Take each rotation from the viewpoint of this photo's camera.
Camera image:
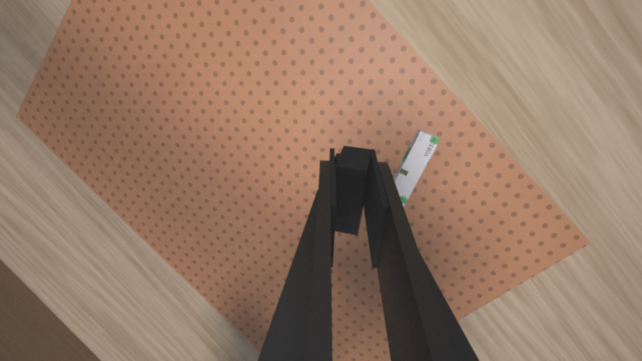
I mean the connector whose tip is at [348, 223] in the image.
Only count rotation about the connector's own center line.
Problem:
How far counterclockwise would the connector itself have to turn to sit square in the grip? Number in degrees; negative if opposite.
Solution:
13
